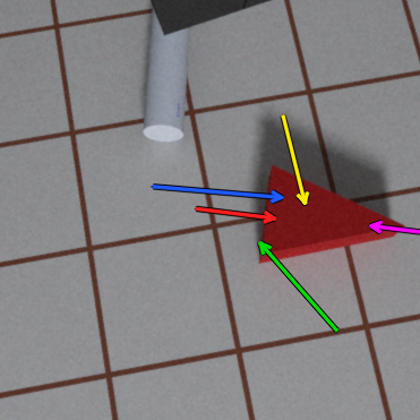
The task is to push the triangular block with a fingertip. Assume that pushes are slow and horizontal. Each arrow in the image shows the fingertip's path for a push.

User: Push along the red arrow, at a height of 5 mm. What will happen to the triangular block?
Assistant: It slides along with almost no turn.
